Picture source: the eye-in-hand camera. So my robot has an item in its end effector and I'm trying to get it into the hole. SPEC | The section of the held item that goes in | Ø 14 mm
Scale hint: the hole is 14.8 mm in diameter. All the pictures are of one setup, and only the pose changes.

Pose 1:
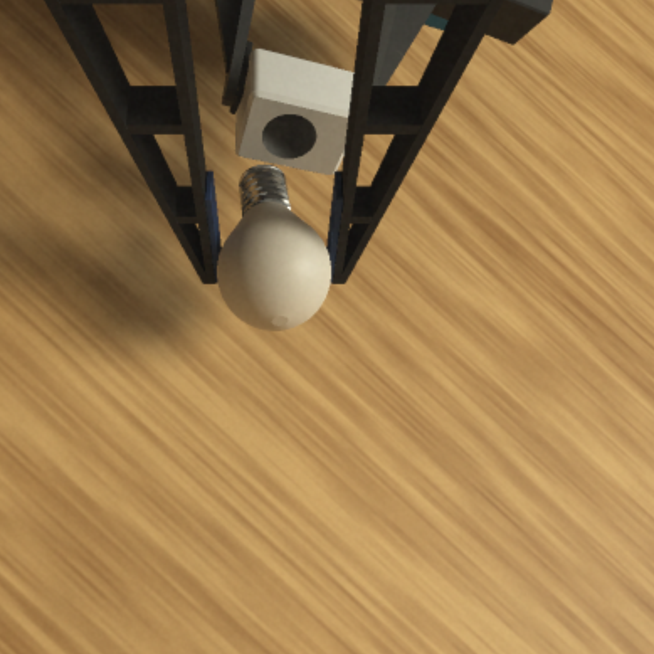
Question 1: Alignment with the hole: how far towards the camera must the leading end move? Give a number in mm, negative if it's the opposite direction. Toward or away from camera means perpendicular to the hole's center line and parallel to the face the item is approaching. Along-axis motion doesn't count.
11.9
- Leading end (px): (262, 181)
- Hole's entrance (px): (289, 137)
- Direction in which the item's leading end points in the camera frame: [-0.10, -0.92, 0.38]

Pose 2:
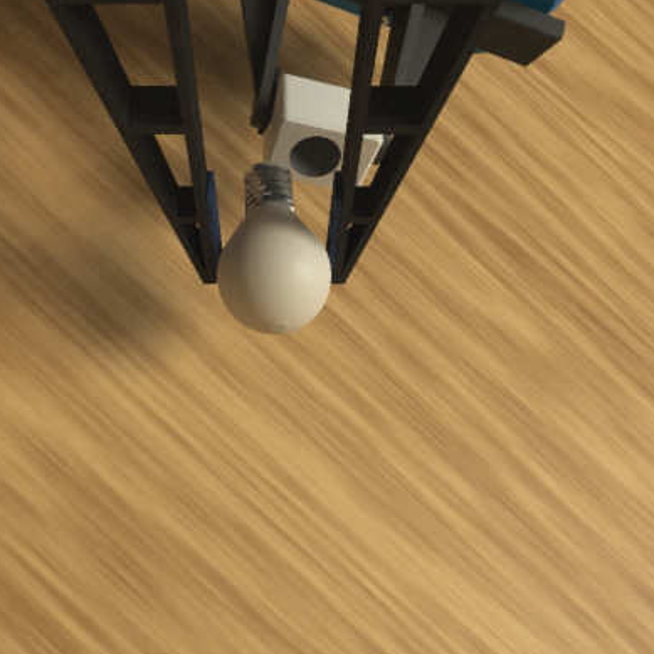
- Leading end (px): (267, 177)
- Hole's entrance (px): (315, 157)
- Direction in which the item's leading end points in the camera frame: [-0.06, -0.96, 0.29]
